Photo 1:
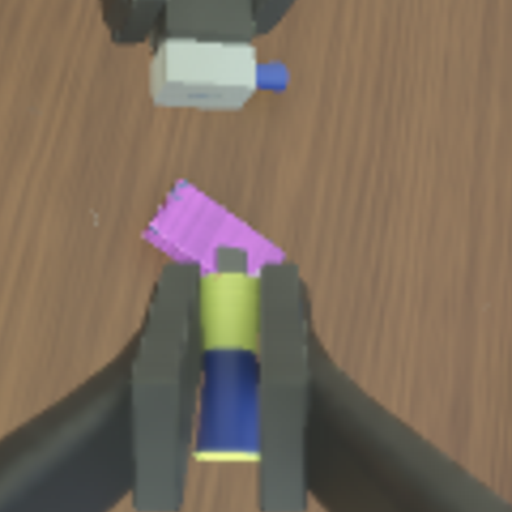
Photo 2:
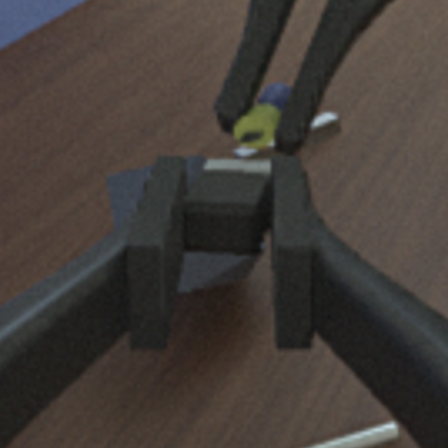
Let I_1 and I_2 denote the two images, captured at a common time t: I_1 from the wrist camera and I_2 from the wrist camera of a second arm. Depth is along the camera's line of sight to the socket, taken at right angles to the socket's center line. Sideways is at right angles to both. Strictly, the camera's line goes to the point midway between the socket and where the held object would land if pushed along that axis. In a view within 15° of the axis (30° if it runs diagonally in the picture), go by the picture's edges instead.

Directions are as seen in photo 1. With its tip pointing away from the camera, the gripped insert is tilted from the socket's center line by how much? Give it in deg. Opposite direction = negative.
6
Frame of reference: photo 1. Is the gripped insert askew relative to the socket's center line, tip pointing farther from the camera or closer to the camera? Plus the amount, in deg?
farther, 6°
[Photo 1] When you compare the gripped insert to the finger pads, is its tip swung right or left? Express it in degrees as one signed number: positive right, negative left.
0
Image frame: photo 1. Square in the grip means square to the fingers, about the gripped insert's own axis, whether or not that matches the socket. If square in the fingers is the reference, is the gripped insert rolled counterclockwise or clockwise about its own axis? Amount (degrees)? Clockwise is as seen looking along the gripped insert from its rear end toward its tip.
Can't tell exactly from this view: somewhere between 45° clockwise and 10° clockwise. A closer look or another angle would help.
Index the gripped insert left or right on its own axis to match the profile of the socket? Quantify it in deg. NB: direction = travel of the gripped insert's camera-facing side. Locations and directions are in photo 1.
Hard to tell from this view: somewhere between 13° left and 22° right. I'd look again from closer, or from another side.
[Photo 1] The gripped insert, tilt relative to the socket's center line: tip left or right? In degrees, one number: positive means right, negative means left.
4
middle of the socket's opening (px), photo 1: (204, 96)
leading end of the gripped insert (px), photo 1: (231, 248)
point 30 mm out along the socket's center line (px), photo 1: (214, 311)
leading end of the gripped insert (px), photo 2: (249, 140)
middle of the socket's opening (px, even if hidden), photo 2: (242, 183)
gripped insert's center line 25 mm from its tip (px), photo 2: (275, 103)
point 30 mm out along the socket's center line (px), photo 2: (265, 139)
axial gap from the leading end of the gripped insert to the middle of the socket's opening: 0.022 m
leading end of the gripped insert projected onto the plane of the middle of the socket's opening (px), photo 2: (230, 172)
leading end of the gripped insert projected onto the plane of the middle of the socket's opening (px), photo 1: (223, 91)
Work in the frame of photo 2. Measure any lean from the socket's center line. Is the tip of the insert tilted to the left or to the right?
The tip is tilted to the left.
